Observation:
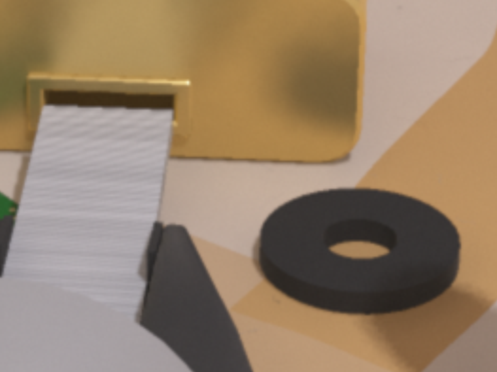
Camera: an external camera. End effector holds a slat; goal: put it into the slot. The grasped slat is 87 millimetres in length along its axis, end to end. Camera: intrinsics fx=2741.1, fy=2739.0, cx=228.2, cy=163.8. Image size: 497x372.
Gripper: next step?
It's lined up and straight, so push it straight in.
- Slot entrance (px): (109, 107)
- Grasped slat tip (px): (108, 119)
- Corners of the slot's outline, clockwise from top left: (43, 91), (175, 96), (174, 122), (43, 117)
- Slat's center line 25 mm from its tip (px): (96, 180)
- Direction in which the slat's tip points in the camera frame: [0.06, -0.50, 0.87]
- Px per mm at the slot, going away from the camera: 4.2
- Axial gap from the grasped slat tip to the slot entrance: 5.2 mm
